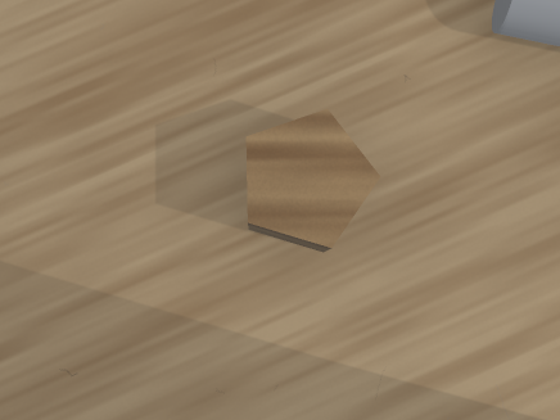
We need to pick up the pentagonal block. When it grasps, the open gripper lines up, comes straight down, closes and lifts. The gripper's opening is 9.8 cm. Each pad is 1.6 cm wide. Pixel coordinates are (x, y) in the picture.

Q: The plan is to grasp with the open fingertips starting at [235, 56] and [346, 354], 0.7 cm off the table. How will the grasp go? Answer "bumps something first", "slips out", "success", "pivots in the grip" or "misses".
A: success
